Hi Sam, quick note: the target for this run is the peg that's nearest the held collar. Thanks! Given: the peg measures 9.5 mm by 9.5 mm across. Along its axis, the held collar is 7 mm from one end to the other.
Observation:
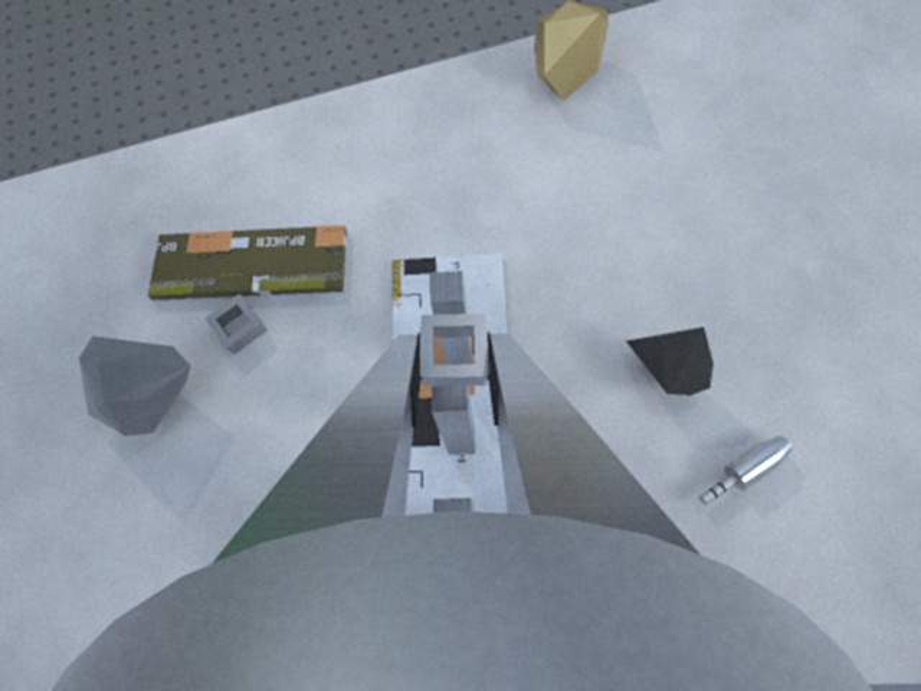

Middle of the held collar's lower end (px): (454, 355)
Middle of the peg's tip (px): (449, 393)
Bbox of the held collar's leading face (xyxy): [421, 325, 487, 386]
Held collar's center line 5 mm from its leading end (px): (454, 348)
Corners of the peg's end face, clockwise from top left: (431, 377), (466, 376), (467, 410), (431, 412)
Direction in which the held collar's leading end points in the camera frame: [0.00, 0.36, 0.93]
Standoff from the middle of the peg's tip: 12.5 mm
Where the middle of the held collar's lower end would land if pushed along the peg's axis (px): (457, 371)
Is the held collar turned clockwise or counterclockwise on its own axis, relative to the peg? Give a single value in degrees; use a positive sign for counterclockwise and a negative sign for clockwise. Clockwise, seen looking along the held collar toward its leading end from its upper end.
-1
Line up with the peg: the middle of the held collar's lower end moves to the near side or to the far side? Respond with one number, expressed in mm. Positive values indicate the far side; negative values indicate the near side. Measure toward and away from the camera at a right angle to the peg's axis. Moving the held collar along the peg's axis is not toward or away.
-5.5
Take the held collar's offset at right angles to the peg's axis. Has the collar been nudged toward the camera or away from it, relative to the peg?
Away from it
